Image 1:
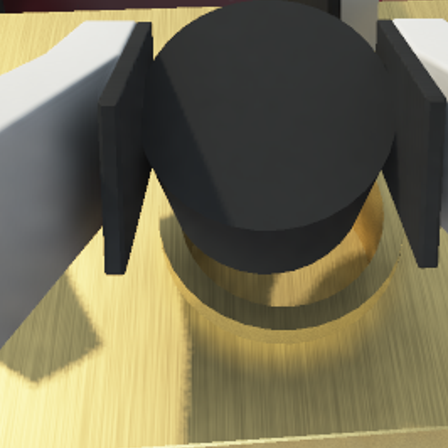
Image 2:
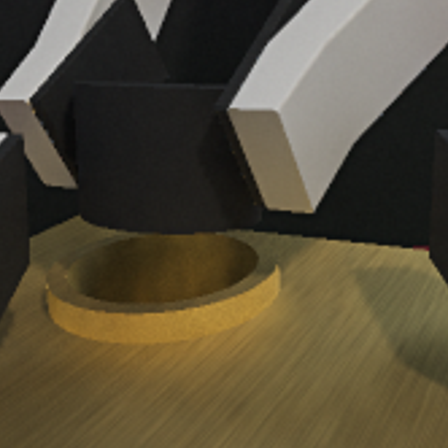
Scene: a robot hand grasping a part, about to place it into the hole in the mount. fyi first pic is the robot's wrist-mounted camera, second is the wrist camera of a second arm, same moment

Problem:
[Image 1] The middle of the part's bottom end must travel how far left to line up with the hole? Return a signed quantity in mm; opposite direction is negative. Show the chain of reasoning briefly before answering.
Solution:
Bottom at [267, 173], hole at [282, 205]
Gap along the axis ≈ 9.4 mm
Pushed straight in, it lands at [266, 204]
Its miss has a component of 16.0 px left
Scale that way ≈ 5.92 px/mm
Offset = 16.0 / 5.92 = 2.7 mm
Final answer: -2.7

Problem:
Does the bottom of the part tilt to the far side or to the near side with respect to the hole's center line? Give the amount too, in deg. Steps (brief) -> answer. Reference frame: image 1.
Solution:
Bottom at [267, 173]
20 mm back along its center line: [267, 113]
If it were straight, that would be at [269, 95]
The difference has a component of 17.2 px to the near side
At about 5.65 px/mm, that's 17.2 / 5.65 = 3.0 mm
Its upper end leans asin(3.0 / 20) = 9° that way, so its bottom points to the far side
Final answer: 9 degrees to the far side
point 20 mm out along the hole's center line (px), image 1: [285, 135]
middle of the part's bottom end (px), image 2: [171, 215]
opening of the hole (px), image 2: [163, 263]
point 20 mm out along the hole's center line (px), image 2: [155, 155]
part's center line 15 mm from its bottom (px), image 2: [174, 130]
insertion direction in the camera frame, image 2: [0.06, 0.99, 0.13]
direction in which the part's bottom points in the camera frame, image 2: [-0.03, 1.00, 0.01]
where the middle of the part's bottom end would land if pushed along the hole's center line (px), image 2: [175, 266]

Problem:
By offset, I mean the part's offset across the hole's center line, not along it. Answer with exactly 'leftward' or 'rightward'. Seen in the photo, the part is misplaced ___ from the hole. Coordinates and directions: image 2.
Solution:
rightward

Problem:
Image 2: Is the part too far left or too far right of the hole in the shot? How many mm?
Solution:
Right, 2.0 mm
